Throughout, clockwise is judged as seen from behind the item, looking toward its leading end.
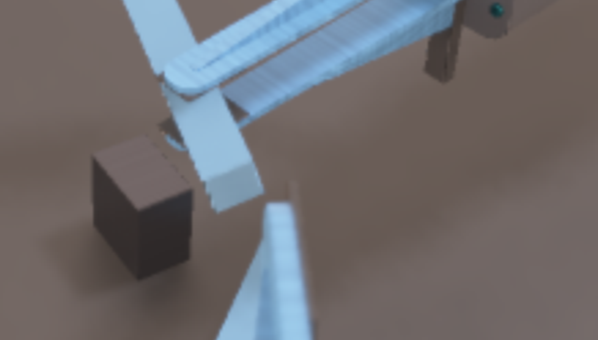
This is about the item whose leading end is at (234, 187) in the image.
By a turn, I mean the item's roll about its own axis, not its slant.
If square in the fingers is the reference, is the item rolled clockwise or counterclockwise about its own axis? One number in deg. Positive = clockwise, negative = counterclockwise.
16
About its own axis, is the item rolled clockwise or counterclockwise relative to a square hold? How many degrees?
16° clockwise
